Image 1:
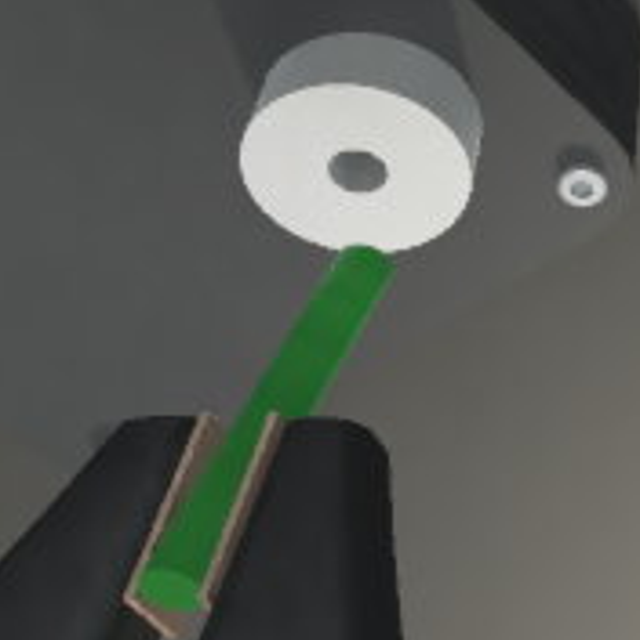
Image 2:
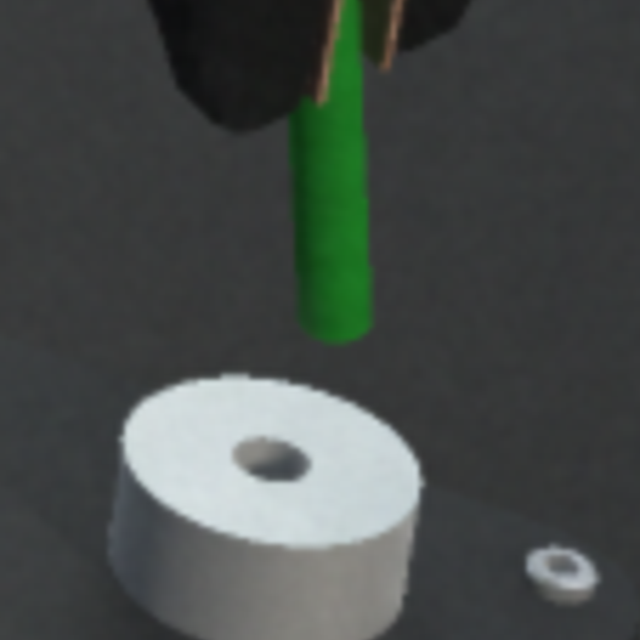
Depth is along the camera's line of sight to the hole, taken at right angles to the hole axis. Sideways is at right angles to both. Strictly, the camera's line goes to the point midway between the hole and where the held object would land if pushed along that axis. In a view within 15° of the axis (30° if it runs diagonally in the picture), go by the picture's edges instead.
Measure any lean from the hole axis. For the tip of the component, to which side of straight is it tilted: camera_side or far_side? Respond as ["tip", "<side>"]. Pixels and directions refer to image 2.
["tip", "far_side"]
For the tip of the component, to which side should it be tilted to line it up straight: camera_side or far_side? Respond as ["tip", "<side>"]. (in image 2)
["tip", "camera_side"]
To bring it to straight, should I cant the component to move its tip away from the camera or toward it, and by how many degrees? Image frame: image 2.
Tip toward the camera, 8.7°
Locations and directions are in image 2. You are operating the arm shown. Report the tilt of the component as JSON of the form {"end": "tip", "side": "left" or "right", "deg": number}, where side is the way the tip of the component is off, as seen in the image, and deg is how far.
{"end": "tip", "side": "right", "deg": 8.3}
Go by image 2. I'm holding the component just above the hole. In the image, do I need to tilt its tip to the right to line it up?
No
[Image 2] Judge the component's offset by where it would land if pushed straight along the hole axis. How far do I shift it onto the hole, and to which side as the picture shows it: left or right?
2.5 mm to the left
